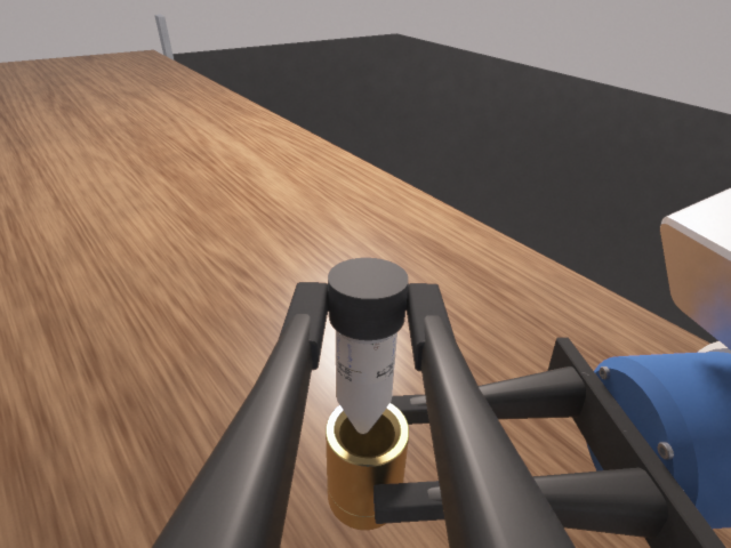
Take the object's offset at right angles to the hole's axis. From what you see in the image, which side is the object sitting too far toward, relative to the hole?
The left
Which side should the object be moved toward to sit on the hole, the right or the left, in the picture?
right
